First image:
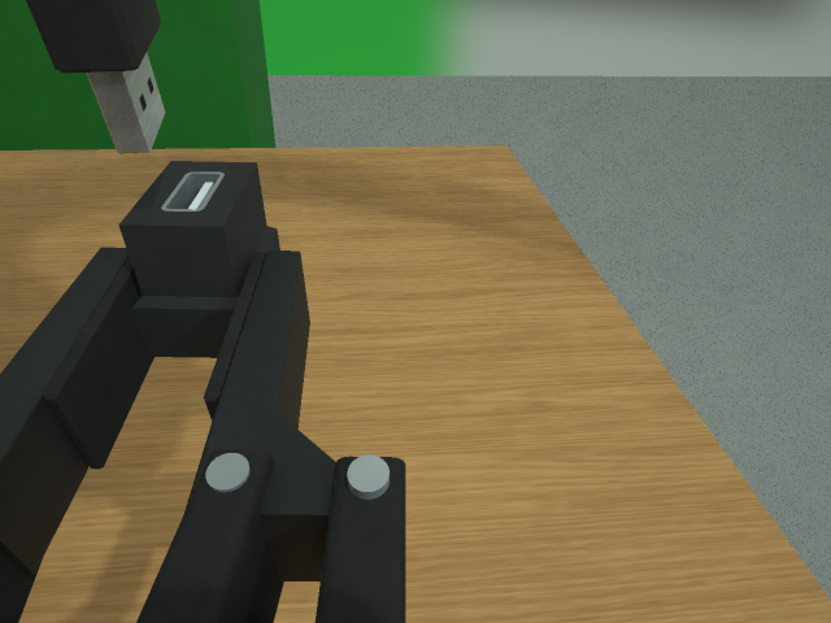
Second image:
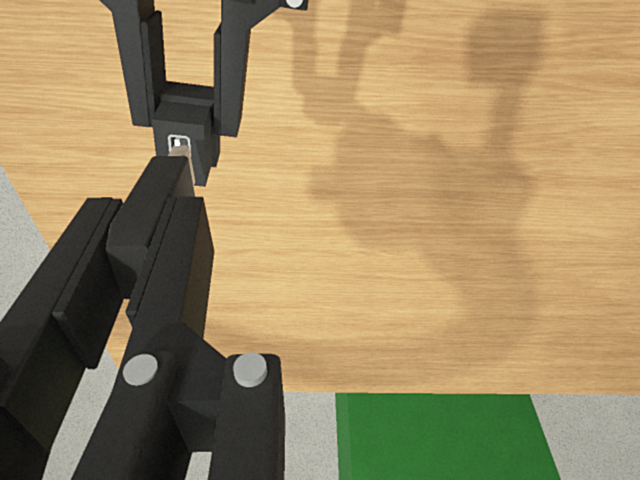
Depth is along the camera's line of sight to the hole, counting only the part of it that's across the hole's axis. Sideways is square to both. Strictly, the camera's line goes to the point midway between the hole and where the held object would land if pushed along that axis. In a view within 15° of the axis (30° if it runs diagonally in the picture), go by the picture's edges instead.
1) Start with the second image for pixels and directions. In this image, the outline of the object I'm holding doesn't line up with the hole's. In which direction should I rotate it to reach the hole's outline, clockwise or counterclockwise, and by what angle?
Clockwise, 8°.
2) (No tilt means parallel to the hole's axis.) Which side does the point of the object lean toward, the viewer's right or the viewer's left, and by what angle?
The viewer's right, 2°
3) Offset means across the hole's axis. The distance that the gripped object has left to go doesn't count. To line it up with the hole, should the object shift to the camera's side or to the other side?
the other side
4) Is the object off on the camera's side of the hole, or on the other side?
the camera's side
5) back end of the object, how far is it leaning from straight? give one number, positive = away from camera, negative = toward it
-6°
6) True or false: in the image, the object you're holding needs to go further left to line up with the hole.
True
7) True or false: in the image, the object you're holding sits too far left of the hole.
False
